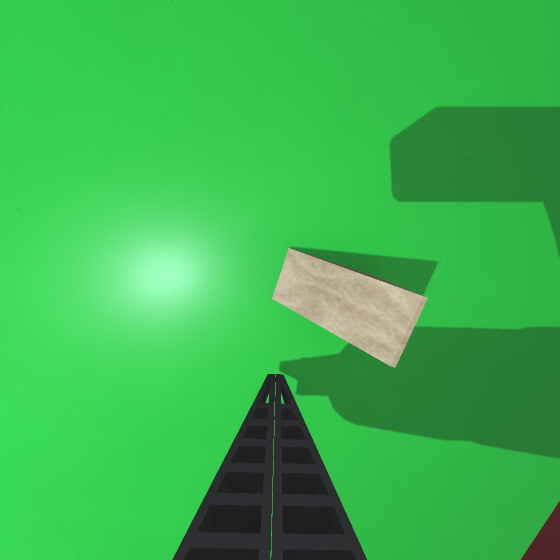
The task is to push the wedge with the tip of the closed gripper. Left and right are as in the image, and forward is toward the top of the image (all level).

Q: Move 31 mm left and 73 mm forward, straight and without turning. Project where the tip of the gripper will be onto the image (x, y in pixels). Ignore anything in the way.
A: (213, 246)

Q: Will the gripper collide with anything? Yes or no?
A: No

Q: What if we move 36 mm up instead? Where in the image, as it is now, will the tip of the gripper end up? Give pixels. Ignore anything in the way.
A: (274, 433)
